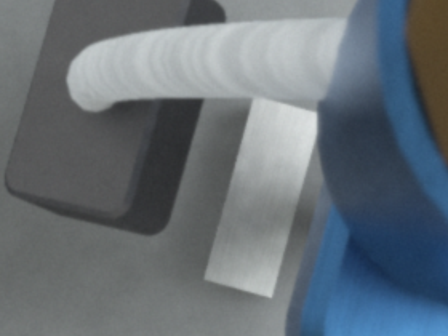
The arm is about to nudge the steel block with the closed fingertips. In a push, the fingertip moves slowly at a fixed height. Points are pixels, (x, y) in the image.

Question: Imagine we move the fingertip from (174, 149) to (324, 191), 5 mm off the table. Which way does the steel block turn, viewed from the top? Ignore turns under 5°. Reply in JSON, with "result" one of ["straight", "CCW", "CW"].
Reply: {"result": "CW"}
